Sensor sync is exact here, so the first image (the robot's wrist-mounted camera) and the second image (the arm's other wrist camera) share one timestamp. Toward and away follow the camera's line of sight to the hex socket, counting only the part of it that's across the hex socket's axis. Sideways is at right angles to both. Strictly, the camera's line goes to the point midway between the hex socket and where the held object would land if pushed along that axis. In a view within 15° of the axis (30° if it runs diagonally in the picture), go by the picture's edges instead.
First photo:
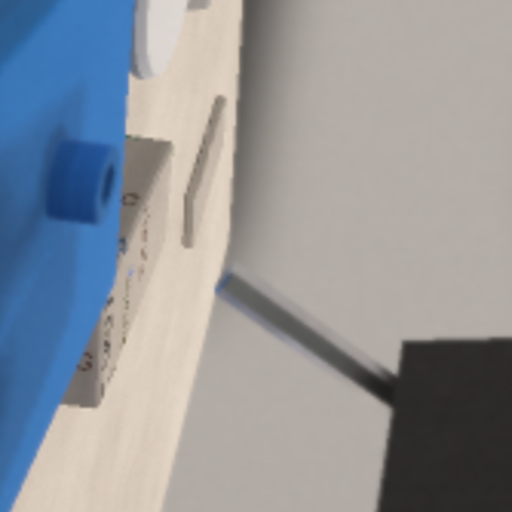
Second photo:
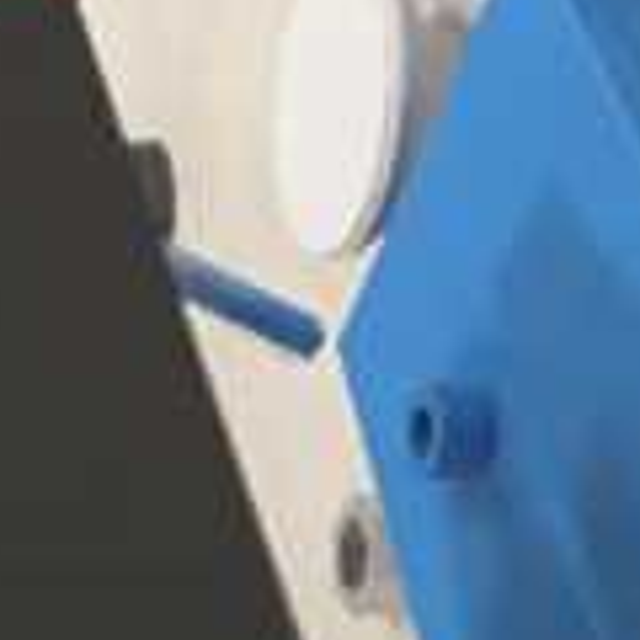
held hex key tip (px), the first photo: (224, 276)
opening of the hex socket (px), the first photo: (107, 185)
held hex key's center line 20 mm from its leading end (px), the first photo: (359, 372)
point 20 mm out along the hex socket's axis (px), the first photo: (291, 211)
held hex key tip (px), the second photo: (308, 342)
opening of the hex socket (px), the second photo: (421, 431)
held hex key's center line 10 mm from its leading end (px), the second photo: (224, 302)
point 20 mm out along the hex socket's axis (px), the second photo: (197, 430)
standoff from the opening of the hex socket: 13.4 mm
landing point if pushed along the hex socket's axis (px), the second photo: (460, 343)
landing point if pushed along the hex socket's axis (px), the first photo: (105, 260)
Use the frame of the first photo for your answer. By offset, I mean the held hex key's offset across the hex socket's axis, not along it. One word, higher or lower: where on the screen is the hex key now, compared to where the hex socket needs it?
lower
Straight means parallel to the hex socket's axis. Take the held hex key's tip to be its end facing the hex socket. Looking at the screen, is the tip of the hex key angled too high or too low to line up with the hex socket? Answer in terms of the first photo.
Too high
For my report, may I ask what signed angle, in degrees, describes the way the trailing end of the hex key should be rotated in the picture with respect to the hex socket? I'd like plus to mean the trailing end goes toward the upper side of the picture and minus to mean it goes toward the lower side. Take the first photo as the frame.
+27°
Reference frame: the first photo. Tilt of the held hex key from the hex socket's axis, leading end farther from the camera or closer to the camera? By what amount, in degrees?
closer, 17°
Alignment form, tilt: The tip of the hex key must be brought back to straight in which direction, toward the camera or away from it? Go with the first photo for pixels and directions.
The tip must be brought back 17° away from the camera.
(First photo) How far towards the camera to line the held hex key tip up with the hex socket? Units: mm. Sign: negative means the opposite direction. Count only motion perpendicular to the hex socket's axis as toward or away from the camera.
6.9
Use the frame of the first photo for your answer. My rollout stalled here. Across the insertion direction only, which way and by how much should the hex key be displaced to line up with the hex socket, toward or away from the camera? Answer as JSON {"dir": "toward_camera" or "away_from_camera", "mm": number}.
{"dir": "toward_camera", "mm": 6.9}
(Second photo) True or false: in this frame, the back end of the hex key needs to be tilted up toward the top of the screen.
False
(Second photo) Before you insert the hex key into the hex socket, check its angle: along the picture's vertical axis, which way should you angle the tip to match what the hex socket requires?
Up
